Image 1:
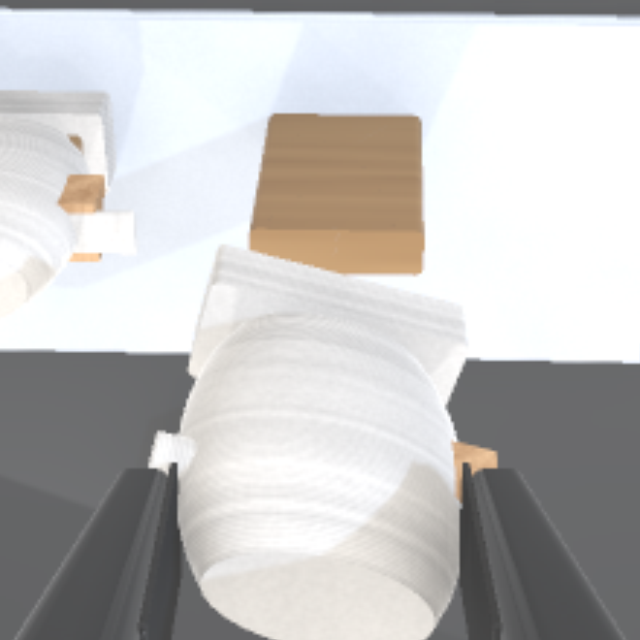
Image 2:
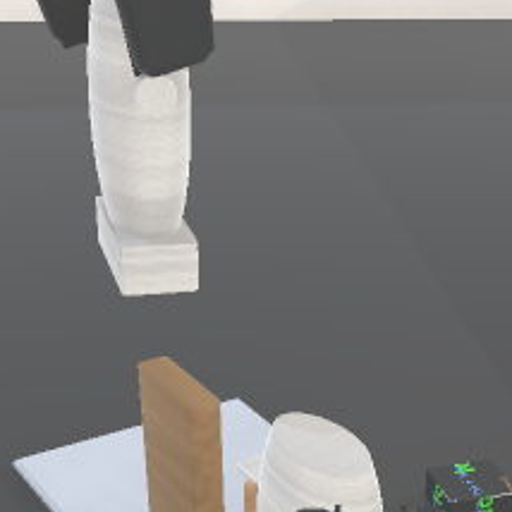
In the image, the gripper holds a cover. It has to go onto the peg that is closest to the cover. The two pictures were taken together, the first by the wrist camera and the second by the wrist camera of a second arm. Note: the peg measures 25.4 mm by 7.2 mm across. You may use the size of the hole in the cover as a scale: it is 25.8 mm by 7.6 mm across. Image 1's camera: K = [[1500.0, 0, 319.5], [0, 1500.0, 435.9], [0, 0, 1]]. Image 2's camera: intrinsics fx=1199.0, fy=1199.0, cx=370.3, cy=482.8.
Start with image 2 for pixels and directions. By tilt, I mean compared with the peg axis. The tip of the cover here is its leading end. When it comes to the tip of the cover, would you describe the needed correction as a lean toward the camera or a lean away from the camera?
Away

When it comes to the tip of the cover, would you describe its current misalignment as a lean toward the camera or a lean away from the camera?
Toward

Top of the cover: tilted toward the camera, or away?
Away

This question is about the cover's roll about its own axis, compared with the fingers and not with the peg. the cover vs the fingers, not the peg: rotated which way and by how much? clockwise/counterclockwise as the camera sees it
clockwise, 16°

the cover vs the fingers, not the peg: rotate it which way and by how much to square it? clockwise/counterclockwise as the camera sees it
counterclockwise, 16°

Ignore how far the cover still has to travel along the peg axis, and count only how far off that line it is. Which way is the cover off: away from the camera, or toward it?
toward

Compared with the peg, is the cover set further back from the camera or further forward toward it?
Further forward

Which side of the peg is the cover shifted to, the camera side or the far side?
The camera side, 2.3 mm.

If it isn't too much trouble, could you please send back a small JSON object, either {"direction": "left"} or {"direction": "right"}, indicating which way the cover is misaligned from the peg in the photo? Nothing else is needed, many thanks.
{"direction": "left"}

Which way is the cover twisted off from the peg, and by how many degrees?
Clockwise, 16°
